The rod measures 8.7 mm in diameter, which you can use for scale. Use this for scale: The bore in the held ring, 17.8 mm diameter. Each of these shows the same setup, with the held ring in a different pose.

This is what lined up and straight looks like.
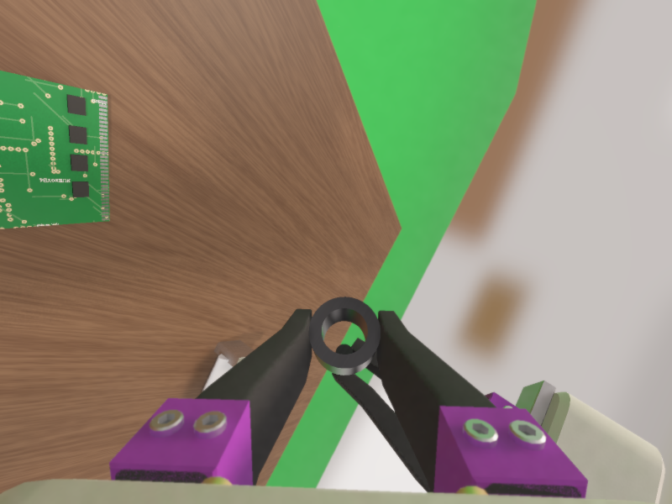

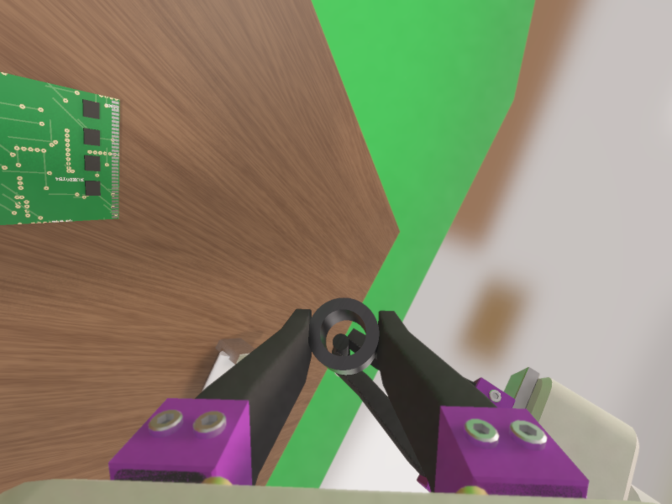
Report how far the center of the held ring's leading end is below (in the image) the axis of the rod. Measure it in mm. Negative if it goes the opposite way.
7.2
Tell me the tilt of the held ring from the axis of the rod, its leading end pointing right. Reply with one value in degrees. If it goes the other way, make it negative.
5.0
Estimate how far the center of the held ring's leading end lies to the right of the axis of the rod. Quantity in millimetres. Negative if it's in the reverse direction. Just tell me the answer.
2.6
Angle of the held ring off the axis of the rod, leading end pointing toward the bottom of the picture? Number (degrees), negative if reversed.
-3.7
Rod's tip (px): (340, 341)

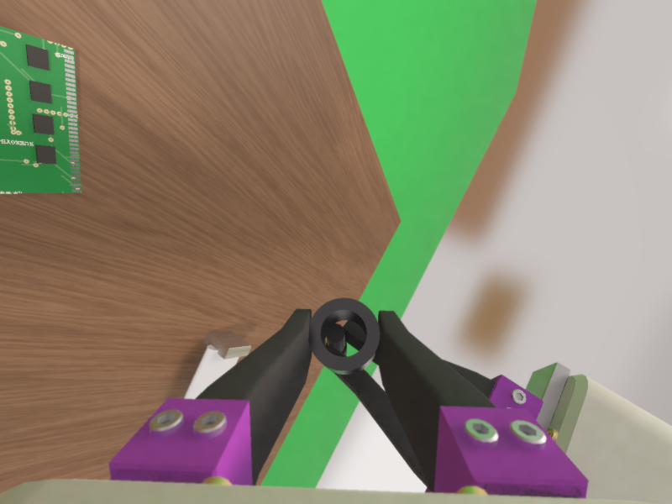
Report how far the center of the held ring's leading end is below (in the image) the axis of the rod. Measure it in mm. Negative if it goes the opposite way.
4.4
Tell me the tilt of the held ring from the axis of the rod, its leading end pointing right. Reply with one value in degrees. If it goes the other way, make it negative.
3.2
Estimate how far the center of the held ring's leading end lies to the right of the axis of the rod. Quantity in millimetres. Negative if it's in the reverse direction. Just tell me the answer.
4.7
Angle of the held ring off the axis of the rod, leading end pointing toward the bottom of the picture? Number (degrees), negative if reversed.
-3.4
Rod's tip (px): (335, 332)

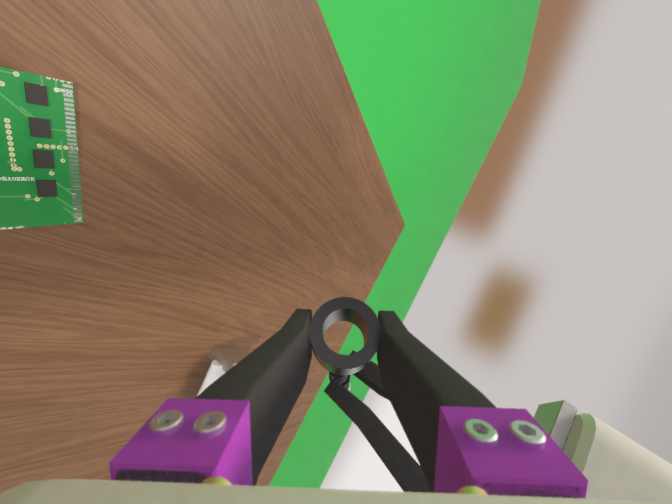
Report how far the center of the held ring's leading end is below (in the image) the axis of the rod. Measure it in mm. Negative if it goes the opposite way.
-9.4
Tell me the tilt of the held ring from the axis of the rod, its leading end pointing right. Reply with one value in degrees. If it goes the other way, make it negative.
-3.6
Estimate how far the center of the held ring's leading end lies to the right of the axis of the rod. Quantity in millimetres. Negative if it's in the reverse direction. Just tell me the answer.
2.8
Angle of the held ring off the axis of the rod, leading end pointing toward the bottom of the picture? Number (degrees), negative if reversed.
0.0
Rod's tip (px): (337, 367)

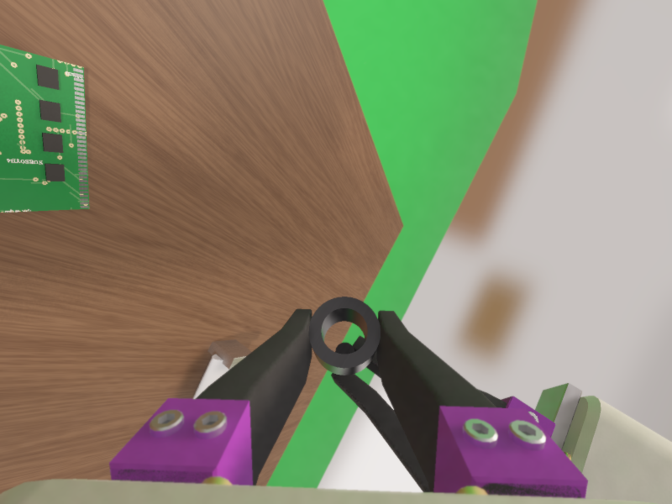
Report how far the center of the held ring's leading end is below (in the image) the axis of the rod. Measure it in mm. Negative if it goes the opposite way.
-2.8
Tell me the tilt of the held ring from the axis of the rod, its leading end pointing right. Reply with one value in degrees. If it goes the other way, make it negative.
0.2
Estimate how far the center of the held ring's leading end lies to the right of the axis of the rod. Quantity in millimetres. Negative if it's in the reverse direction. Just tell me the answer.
-0.1
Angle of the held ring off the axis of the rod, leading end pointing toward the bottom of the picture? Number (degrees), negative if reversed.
0.3
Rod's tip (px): (344, 352)

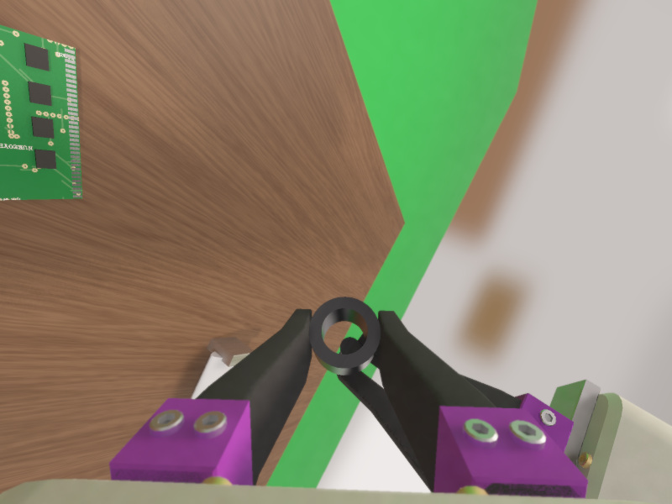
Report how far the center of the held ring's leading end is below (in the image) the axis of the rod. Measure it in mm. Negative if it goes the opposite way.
-2.4
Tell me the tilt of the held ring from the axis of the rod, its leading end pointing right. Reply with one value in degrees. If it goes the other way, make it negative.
0.0
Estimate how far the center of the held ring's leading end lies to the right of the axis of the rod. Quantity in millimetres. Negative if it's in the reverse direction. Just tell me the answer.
-2.4
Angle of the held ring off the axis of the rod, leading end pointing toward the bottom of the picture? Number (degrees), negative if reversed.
0.0
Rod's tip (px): (350, 347)

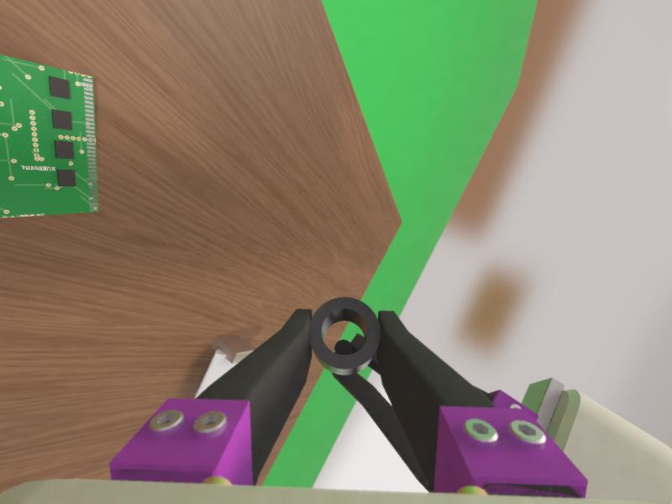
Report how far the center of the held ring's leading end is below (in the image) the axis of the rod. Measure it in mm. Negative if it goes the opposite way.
0.0
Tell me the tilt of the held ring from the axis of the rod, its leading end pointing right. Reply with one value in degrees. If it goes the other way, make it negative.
-0.2
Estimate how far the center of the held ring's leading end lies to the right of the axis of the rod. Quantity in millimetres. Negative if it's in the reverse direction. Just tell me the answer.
0.4
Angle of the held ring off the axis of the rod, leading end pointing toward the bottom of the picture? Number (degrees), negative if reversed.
0.1
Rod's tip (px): (343, 348)

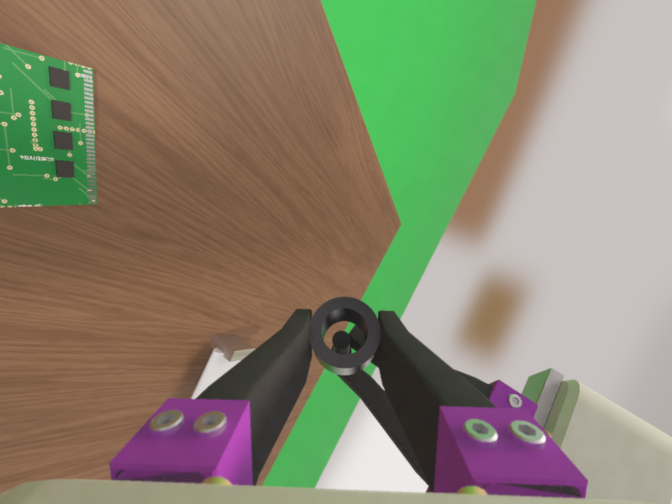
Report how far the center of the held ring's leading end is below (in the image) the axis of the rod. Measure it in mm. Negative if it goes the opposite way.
3.9
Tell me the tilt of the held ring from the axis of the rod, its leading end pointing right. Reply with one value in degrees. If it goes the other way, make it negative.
-0.1
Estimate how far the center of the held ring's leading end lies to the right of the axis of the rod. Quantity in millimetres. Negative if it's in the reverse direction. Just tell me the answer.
1.3
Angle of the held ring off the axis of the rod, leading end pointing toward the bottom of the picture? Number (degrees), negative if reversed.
0.1
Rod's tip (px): (341, 339)
